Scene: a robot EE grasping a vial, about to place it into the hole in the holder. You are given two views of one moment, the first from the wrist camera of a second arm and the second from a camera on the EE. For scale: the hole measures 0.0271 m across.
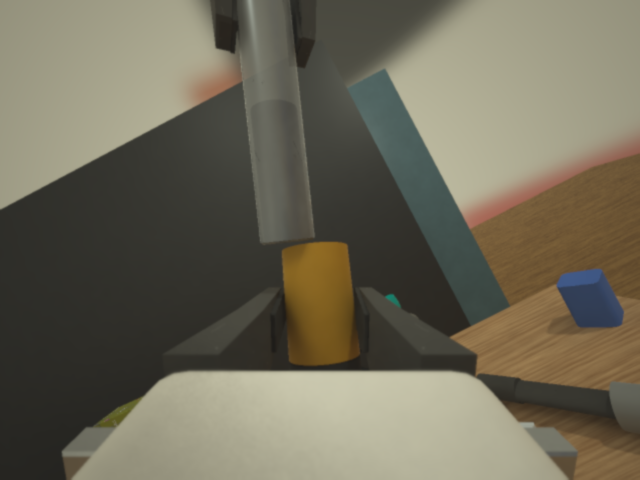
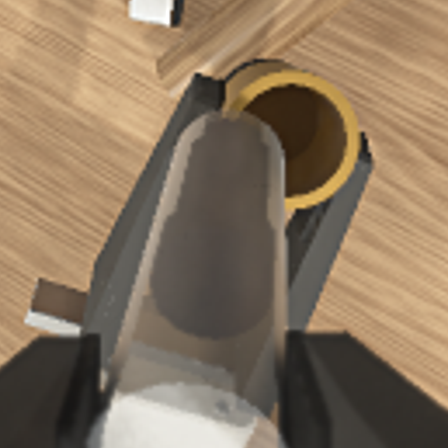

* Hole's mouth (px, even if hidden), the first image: (314, 248)
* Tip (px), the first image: (288, 242)
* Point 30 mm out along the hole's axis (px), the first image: (309, 193)
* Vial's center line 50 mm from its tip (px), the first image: (276, 136)
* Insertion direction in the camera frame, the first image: [0.09, 0.98, -0.20]
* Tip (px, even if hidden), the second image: (229, 160)
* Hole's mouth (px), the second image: (290, 141)
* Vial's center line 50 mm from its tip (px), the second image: (216, 254)
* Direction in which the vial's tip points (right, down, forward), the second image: [0.06, -0.36, 0.93]
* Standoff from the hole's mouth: 2.9 mm
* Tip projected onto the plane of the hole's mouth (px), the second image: (228, 158)
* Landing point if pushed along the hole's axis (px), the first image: (288, 248)

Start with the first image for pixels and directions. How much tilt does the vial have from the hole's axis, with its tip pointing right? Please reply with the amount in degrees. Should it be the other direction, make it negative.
1

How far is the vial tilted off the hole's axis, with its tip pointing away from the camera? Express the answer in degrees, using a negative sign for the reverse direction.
13

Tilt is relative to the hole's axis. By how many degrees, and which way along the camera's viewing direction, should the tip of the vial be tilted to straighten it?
13° toward the camera

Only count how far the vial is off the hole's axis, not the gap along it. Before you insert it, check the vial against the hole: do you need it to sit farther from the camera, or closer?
Farther

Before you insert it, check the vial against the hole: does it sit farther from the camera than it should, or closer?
Closer

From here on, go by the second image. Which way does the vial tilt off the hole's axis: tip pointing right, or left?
Right

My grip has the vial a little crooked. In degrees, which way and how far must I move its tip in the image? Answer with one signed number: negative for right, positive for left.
5°
